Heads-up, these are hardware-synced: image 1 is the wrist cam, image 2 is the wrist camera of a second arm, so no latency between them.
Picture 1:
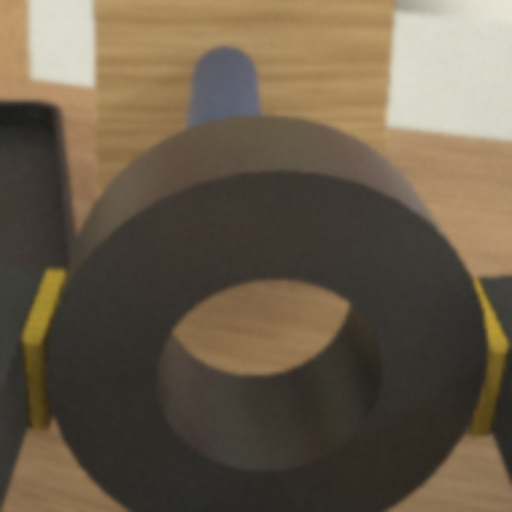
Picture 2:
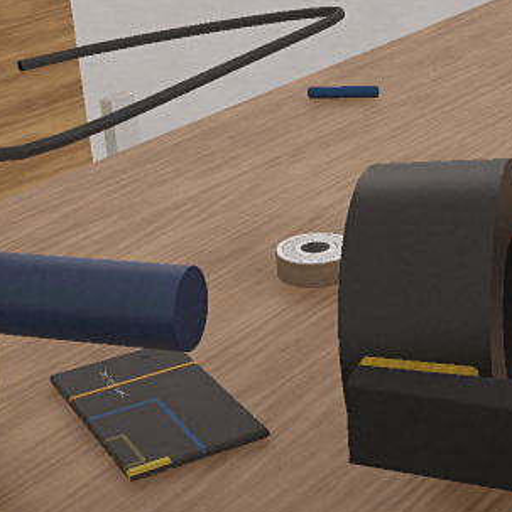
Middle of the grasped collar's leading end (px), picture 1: (257, 294)
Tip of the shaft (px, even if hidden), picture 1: (222, 195)
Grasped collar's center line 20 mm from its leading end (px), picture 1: (270, 380)
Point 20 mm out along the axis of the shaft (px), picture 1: (221, 258)
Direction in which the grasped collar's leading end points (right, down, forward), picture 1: [0.00, -0.17, 0.99]
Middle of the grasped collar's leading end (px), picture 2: (377, 313)
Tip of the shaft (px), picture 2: (191, 309)
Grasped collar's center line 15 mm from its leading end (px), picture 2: (478, 313)
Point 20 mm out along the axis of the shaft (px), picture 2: (315, 319)
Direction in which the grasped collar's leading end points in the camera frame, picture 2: [-0.95, 0.00, 0.32]
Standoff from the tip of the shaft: 28.3 mm
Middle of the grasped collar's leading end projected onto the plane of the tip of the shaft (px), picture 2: (202, 299)
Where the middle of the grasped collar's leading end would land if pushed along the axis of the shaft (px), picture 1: (252, 198)
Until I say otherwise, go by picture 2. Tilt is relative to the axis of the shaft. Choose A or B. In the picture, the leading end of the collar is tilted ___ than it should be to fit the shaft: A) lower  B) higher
A
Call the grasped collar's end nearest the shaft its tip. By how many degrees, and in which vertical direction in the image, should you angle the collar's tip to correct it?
5° up
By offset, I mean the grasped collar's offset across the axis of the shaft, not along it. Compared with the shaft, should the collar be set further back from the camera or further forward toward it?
Further forward
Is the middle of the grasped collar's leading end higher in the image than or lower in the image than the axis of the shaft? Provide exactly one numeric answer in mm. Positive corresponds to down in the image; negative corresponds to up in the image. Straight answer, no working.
-1.6
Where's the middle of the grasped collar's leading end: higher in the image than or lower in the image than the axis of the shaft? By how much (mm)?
Higher, 1.6 mm
